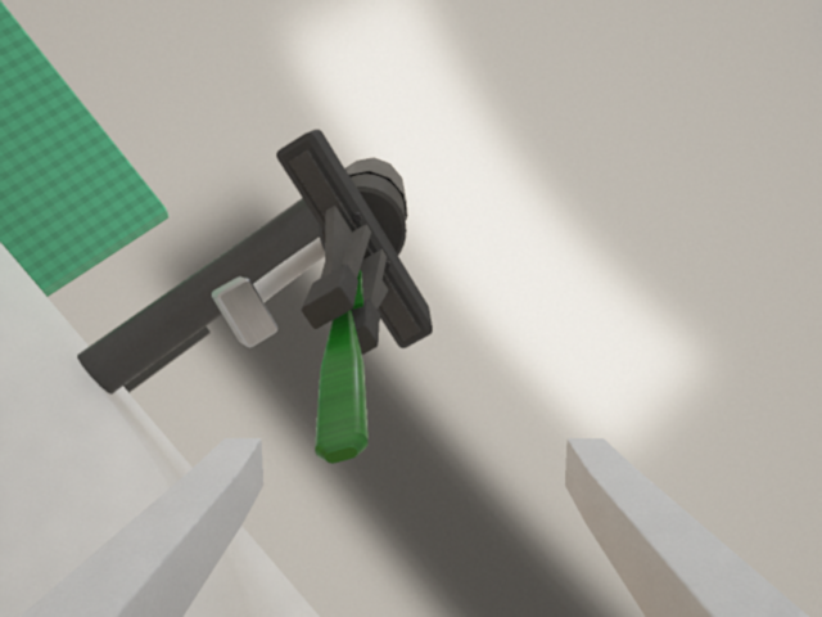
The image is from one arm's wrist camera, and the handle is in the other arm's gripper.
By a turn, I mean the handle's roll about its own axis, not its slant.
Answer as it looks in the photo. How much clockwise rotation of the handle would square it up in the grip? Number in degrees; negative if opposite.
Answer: -15
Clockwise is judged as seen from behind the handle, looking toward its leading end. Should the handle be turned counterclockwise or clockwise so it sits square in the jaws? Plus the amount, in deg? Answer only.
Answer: 15° clockwise
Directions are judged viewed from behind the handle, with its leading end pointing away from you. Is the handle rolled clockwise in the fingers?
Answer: no
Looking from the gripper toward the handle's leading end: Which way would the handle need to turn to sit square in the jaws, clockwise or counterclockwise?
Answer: clockwise
